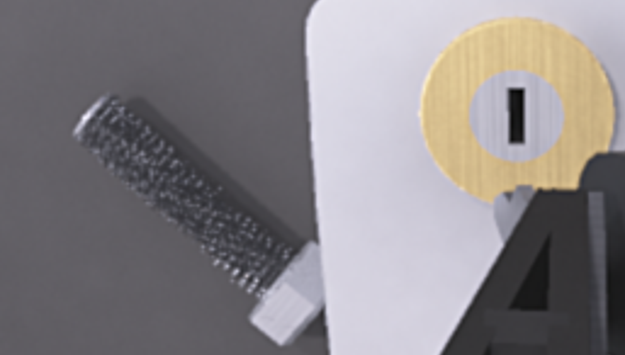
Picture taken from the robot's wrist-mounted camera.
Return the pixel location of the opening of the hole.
(516, 116)
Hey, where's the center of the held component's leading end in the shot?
(500, 207)
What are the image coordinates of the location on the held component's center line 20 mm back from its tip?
(567, 234)
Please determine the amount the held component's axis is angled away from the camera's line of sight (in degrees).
24.3
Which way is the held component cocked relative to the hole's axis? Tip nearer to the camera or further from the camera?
Further
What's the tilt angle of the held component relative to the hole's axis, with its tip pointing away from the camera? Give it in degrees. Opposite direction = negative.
14.9
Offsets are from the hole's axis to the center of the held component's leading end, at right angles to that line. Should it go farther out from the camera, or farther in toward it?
Farther in toward the camera, 6.1 mm.
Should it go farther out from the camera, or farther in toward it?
Farther in toward the camera, 6.1 mm.
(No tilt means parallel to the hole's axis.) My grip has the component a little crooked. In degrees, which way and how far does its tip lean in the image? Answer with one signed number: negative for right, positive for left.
23.6°
